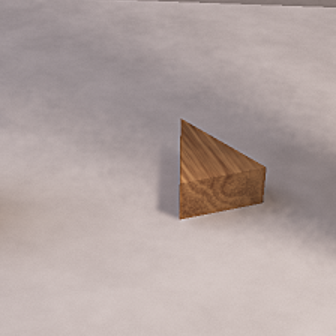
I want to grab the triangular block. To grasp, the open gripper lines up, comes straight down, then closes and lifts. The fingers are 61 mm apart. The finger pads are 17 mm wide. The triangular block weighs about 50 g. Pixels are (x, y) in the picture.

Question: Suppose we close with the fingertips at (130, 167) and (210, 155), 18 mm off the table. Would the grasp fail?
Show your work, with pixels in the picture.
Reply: Way in: a finger hits the triangular block at (216, 148).
Answer: Yes.
